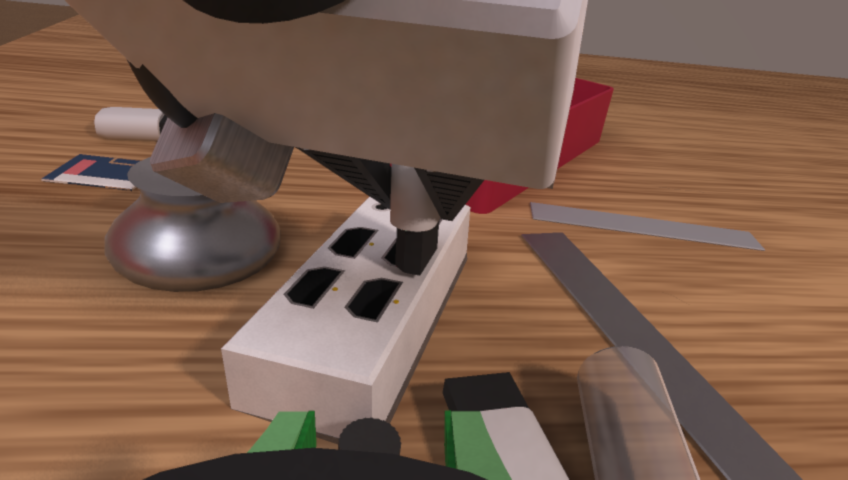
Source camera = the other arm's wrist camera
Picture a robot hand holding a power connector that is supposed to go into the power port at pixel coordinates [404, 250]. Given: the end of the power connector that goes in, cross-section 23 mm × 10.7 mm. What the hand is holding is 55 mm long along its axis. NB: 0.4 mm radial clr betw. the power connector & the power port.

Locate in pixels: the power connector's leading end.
[415, 259]
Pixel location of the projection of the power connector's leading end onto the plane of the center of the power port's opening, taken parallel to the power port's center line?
[415, 263]
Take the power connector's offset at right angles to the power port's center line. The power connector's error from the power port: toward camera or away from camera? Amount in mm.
Toward camera, 10 mm.
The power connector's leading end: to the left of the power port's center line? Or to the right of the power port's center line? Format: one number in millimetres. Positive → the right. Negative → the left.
4
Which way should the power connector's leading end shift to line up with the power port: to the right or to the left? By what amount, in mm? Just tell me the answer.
4 mm left
